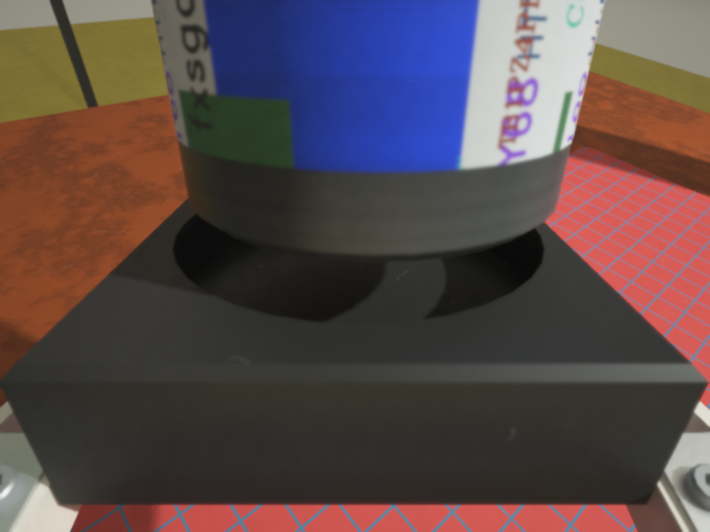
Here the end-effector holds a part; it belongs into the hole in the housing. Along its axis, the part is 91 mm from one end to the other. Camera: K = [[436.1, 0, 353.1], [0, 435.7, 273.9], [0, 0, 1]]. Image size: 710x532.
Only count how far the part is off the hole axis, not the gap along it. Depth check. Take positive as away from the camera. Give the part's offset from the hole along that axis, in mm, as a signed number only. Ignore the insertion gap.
-2.4

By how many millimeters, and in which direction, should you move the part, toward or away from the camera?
2.4 mm away from the camera

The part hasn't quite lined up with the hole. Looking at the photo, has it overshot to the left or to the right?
It has overshot to the right.

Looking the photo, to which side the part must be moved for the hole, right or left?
Left

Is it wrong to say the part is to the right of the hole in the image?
No
